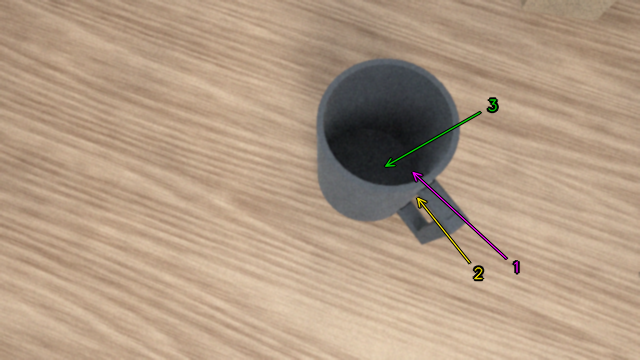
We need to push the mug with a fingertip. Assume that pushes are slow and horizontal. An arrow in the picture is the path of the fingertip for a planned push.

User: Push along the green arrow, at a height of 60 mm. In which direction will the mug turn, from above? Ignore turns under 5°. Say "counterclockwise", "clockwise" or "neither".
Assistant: clockwise
